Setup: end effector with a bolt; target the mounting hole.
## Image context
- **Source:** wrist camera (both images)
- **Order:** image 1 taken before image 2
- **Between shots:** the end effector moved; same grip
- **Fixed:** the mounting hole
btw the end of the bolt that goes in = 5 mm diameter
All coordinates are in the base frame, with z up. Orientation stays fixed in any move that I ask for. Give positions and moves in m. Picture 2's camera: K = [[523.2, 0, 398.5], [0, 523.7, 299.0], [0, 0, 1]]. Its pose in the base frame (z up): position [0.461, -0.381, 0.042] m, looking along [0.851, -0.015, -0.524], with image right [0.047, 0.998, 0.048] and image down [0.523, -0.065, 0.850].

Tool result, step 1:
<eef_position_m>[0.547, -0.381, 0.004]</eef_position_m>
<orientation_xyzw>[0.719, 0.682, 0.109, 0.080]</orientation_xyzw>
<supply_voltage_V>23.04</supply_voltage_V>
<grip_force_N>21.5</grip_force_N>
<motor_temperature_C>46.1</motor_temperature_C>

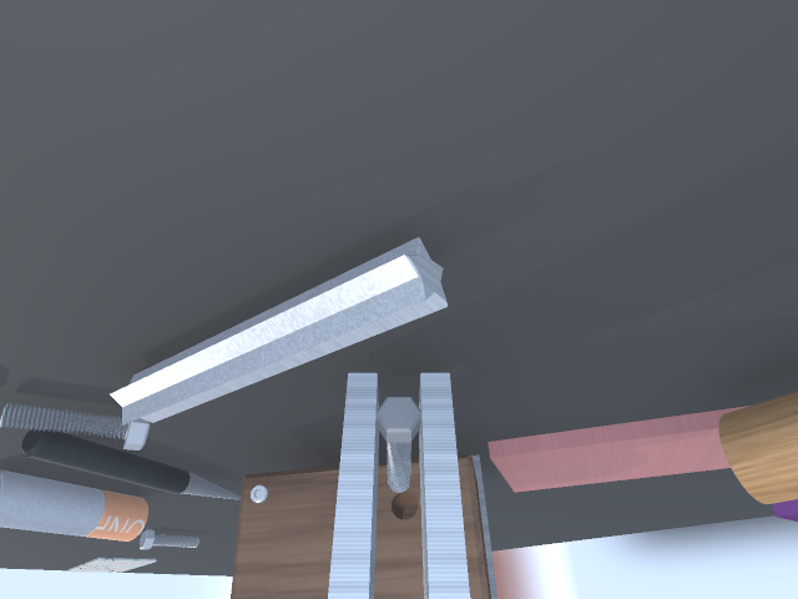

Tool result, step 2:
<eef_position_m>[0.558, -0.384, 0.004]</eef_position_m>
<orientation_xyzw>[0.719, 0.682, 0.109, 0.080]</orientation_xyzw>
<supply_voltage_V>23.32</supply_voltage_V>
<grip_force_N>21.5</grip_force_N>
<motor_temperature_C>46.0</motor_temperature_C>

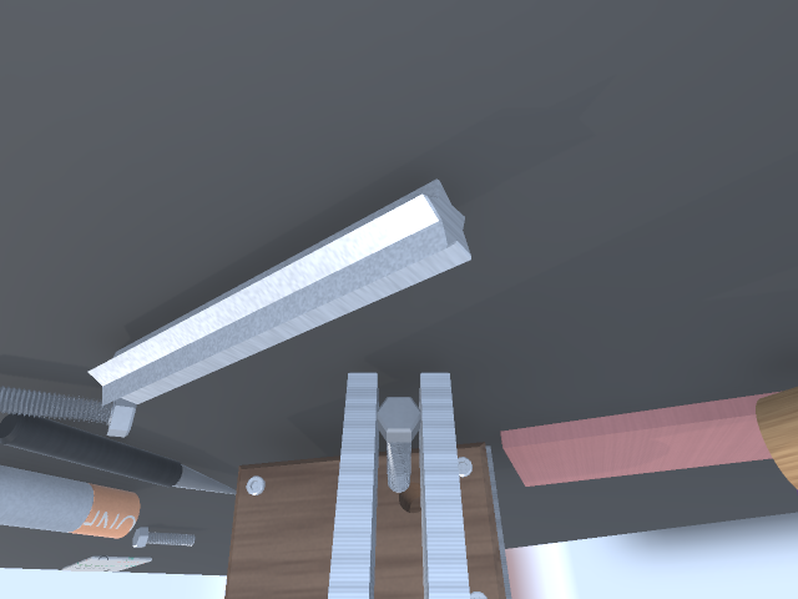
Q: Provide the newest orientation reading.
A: [0.719, 0.682, 0.109, 0.080]
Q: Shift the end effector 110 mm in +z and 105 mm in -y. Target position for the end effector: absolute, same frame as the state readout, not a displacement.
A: [0.558, -0.489, 0.114]
